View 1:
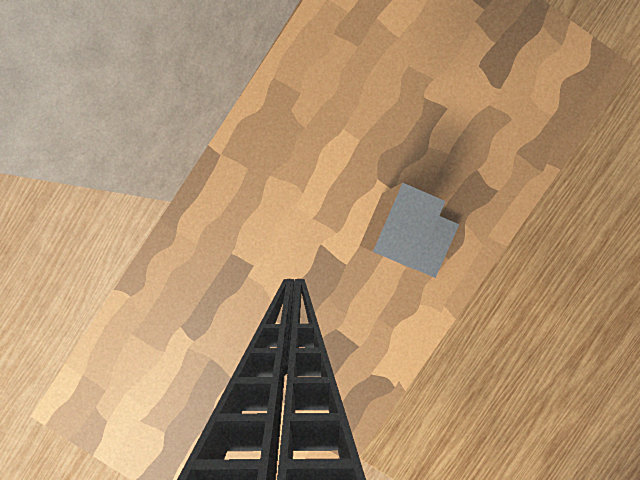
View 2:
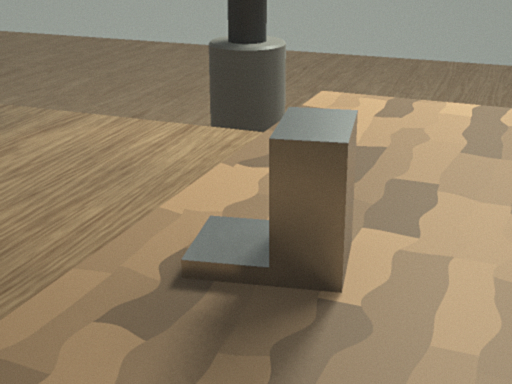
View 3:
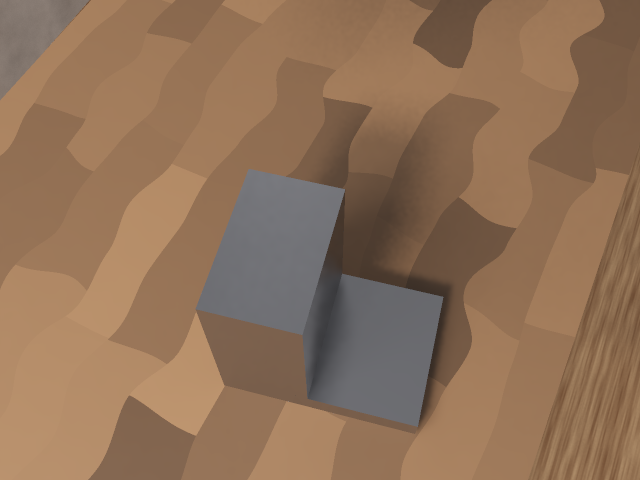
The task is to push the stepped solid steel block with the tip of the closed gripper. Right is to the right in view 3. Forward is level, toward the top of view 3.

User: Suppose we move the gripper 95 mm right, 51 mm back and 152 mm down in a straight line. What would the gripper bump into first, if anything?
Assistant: Nothing
